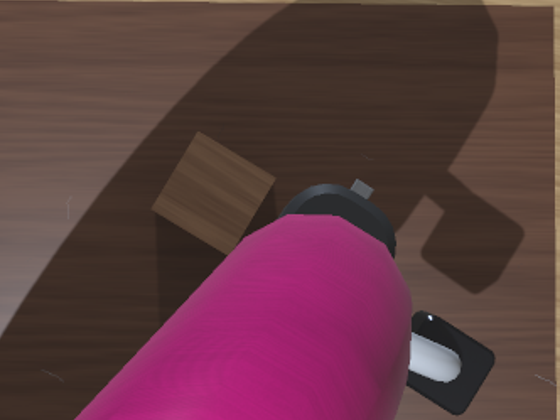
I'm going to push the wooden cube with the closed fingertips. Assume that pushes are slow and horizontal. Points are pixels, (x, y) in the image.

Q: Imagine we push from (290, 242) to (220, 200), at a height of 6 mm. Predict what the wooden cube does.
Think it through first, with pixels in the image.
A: In the image, it goes mostly left.
The center of mass is at (213, 195).
The push's line passes through the center of mass.
Pushing left, through the center of mass, slides it with almost no turn.
Answer: It slides along with almost no turn.
